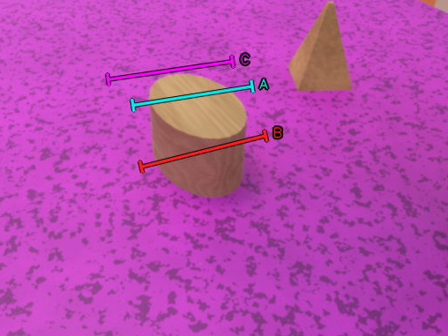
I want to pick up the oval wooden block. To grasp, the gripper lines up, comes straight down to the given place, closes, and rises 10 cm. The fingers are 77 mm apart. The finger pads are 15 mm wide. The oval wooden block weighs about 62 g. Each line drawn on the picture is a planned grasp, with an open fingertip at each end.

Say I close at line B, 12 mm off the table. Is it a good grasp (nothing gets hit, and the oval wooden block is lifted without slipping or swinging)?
Yes
